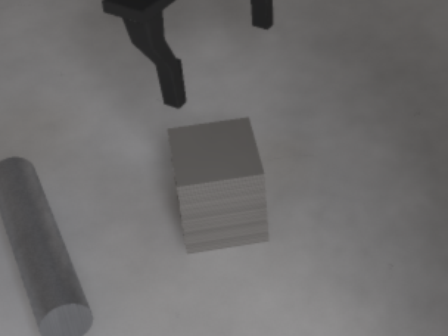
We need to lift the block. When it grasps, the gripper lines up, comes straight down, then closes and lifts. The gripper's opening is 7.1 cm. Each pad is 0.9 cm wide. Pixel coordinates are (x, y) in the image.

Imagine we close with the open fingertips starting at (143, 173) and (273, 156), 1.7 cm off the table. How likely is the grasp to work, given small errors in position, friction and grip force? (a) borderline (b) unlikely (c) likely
a
